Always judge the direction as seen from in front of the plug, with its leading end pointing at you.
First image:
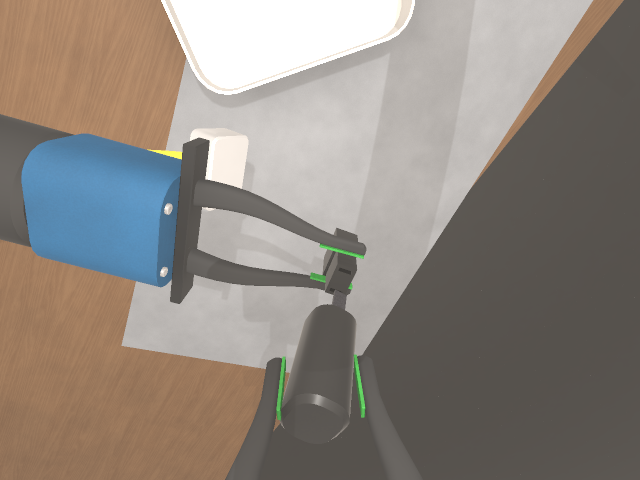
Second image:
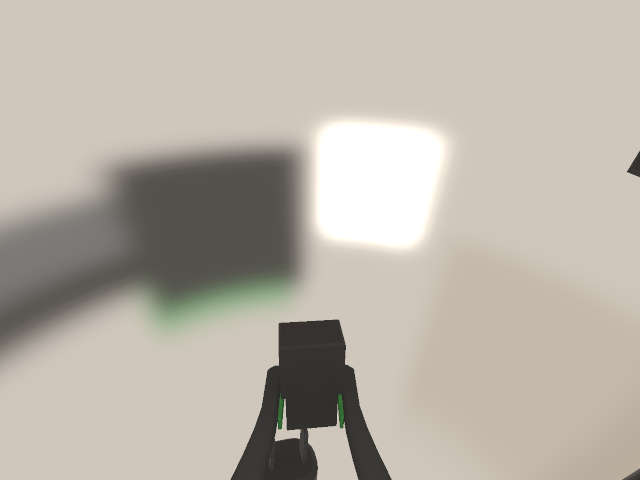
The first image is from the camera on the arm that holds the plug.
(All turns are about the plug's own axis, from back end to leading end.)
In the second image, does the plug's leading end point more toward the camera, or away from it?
toward

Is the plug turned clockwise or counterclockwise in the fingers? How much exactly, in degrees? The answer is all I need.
counterclockwise, 30°
